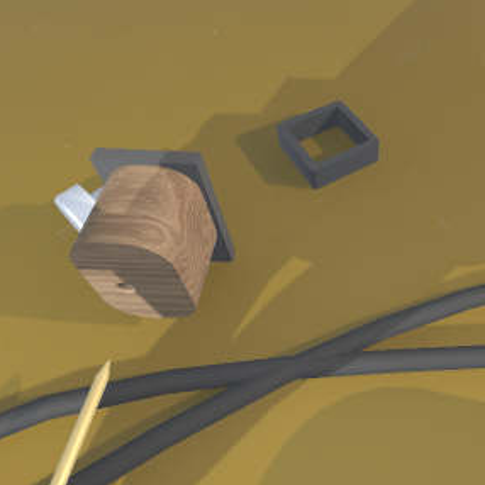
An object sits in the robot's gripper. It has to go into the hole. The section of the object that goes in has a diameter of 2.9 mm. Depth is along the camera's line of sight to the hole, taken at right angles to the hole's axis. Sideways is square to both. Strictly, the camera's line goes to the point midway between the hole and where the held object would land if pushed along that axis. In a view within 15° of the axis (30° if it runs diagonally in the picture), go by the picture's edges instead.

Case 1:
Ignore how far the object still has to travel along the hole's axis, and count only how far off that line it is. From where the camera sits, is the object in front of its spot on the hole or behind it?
behind

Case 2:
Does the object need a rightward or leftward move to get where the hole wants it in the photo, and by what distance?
Leftward, 3 mm

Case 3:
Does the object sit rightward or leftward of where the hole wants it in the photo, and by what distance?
Rightward, 3 mm

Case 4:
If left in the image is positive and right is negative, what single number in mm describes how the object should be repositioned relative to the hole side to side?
+3 mm
